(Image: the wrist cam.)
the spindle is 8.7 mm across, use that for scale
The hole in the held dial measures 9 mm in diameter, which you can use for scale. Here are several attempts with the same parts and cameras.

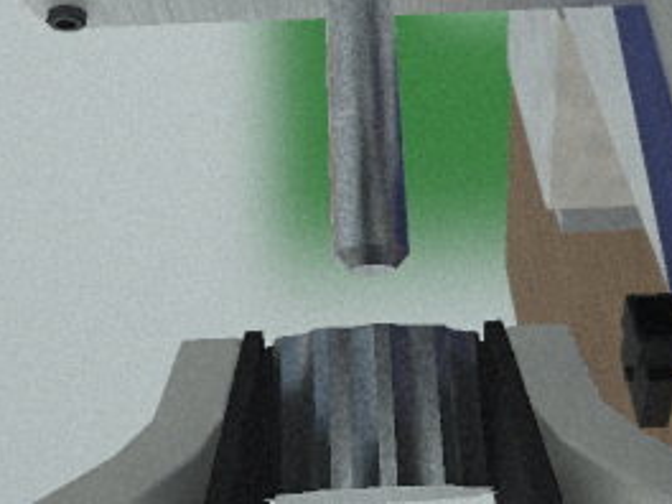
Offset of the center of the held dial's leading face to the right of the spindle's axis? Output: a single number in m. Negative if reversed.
-0.0001

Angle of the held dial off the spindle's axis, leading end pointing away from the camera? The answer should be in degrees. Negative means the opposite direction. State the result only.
0

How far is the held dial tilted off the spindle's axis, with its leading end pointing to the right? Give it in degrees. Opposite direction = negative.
0

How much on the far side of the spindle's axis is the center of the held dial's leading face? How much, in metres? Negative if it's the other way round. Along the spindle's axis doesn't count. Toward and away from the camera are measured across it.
-0.0041

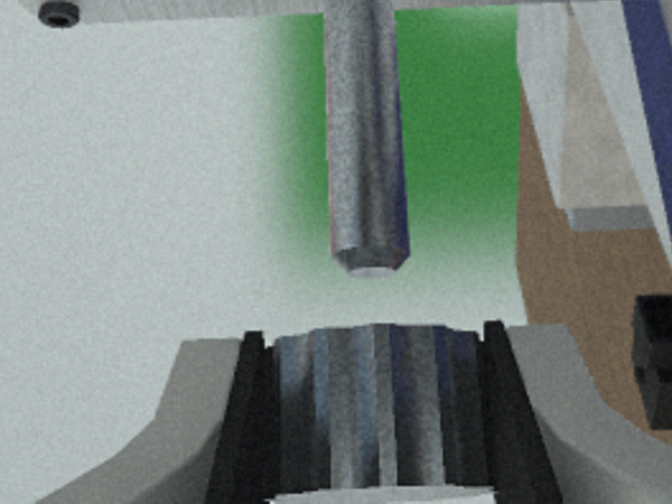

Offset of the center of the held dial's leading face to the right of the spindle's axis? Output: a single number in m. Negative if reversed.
-0.0001

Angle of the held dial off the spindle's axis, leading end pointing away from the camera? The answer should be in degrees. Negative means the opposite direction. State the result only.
0

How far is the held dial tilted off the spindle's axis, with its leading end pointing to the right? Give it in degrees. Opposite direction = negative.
0

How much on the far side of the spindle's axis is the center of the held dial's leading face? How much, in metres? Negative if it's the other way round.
+0.0001

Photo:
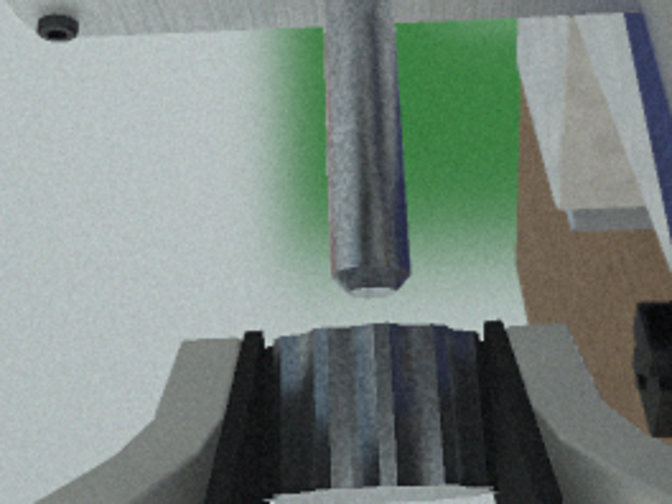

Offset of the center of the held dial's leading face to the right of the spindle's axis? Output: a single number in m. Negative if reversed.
0.0000

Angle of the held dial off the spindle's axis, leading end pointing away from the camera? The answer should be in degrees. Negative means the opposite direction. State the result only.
0

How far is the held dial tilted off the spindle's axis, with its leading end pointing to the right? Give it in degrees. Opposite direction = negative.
0

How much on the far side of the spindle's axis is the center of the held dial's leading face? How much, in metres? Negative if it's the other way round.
0.0000

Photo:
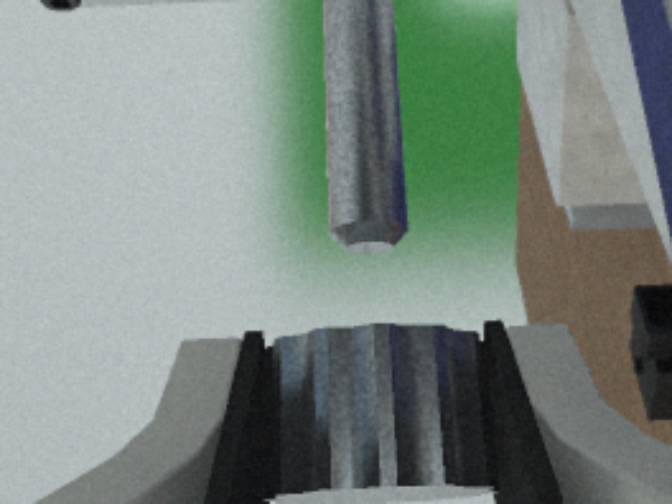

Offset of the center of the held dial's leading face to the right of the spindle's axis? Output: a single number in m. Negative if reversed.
0.0000

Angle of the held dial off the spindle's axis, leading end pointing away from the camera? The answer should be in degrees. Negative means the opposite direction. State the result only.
0

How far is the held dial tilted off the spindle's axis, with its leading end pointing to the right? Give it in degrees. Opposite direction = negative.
0

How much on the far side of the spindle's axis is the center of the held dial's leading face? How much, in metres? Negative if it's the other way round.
0.0000
